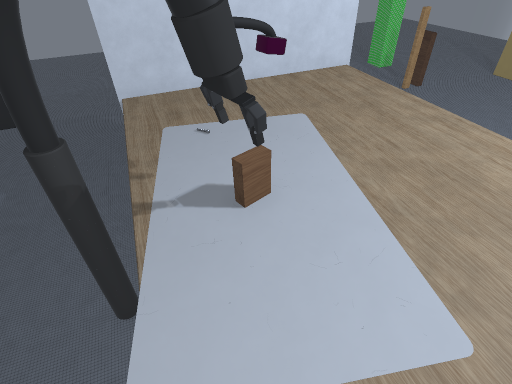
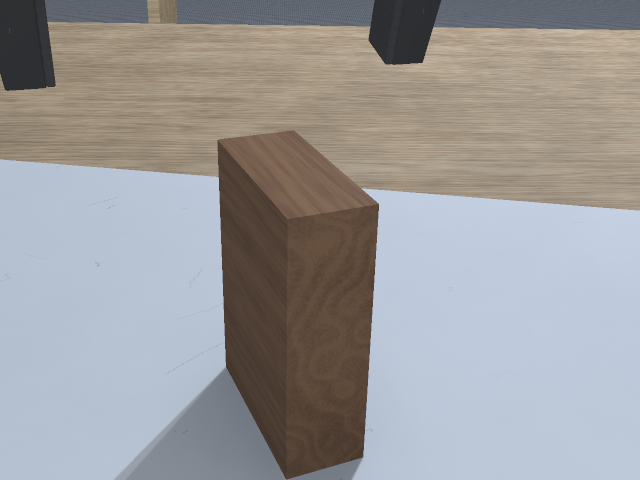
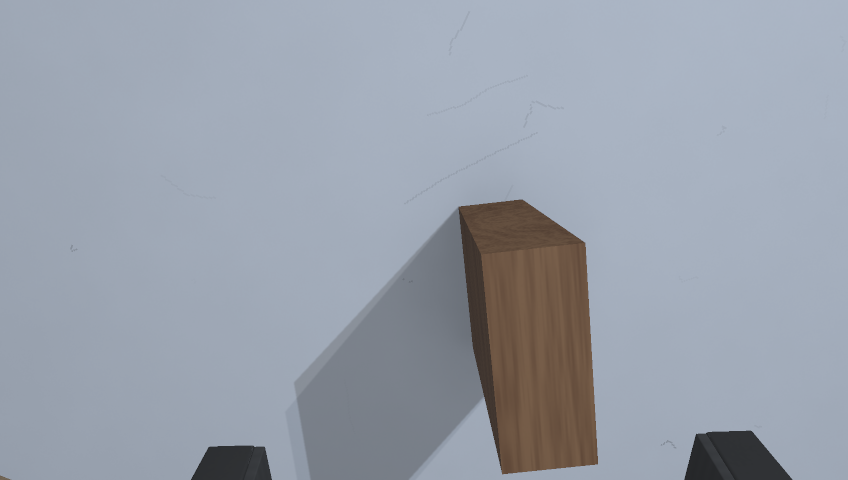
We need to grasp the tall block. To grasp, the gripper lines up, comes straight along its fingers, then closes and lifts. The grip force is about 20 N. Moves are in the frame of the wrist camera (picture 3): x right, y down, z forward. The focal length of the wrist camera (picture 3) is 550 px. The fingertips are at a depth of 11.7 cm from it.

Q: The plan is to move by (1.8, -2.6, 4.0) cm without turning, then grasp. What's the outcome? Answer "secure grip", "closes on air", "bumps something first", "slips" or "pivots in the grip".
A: secure grip

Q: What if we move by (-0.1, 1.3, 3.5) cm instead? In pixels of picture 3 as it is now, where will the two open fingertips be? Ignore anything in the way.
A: (303, 463) and (624, 453)

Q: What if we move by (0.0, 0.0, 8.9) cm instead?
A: (337, 369) and (573, 362)

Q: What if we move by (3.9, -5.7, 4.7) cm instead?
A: (446, 211) and (744, 202)

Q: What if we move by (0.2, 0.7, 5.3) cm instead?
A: (323, 419) and (611, 411)

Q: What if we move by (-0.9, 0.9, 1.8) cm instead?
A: (255, 475) and (618, 464)

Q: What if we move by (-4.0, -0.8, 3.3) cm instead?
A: (155, 391) and (482, 381)
